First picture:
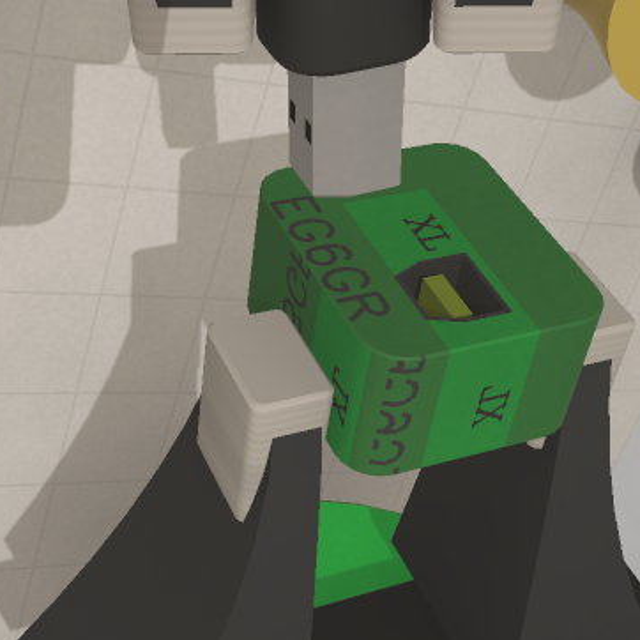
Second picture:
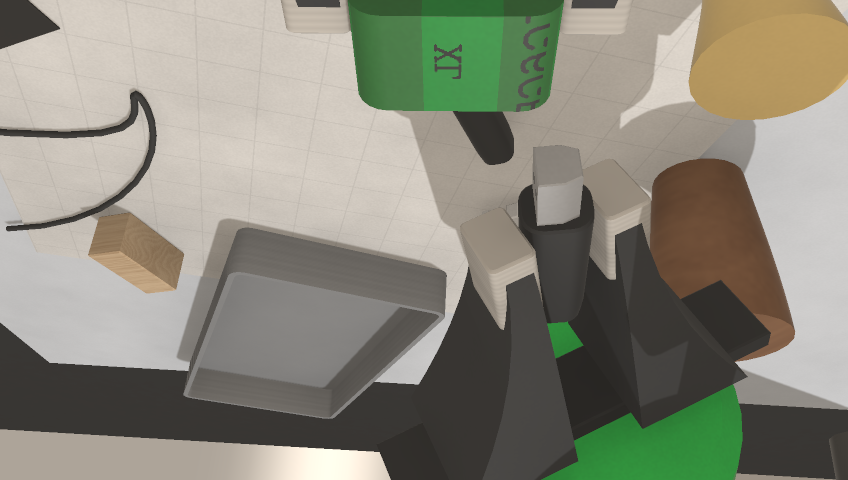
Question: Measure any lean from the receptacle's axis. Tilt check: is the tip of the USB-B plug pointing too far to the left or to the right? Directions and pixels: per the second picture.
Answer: left
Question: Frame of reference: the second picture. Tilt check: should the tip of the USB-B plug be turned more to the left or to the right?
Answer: right
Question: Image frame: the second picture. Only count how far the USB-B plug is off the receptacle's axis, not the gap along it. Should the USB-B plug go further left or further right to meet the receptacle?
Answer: left
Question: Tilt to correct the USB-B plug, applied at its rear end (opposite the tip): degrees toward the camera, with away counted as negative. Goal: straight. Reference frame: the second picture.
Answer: 6.1°
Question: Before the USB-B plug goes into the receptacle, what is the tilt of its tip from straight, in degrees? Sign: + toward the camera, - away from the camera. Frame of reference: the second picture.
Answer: +6.1°
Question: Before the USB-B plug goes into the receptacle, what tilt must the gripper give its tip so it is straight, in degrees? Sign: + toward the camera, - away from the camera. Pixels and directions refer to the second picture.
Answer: -6.1°
